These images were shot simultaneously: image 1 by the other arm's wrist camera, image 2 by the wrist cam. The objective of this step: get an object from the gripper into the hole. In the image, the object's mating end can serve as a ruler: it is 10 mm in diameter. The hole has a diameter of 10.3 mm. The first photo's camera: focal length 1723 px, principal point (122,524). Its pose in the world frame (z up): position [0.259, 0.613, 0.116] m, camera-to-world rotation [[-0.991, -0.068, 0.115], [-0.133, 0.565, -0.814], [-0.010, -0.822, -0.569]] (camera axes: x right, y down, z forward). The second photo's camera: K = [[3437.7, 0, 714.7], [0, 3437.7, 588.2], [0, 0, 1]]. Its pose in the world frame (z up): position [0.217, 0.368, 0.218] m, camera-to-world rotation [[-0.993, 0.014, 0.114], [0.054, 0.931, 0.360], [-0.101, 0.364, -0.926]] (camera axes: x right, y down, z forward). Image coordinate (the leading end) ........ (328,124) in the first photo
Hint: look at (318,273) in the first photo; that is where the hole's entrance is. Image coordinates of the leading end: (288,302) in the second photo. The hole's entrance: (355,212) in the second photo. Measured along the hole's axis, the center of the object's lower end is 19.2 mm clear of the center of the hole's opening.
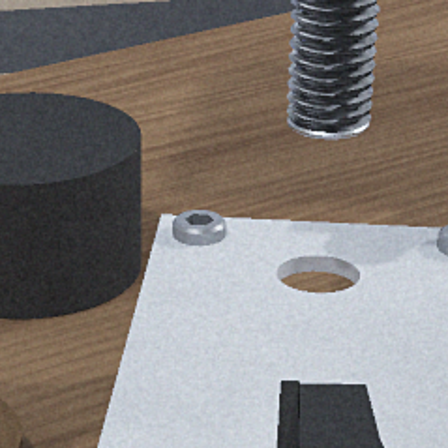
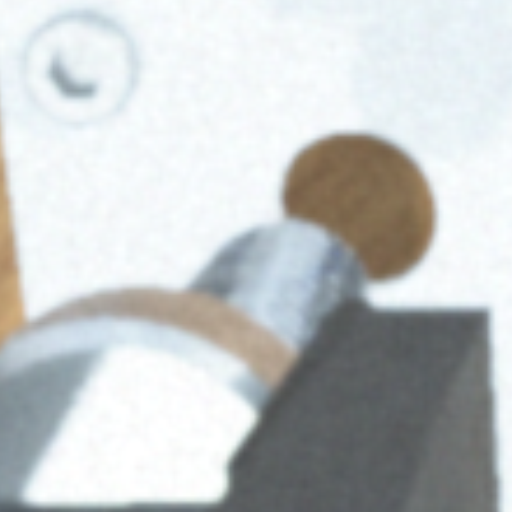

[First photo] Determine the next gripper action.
It's lined up and straight, so guide it straight in.
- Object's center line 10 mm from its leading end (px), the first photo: (333,40)
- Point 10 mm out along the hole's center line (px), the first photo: (322,198)
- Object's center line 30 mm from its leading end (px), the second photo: (150,486)
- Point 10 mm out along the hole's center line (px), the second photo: (321,258)
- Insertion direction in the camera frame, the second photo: [0.10, -0.36, 0.93]
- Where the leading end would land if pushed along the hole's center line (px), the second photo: (357,211)
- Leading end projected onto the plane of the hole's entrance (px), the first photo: (319,273)
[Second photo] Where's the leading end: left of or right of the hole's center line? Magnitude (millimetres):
0 mm
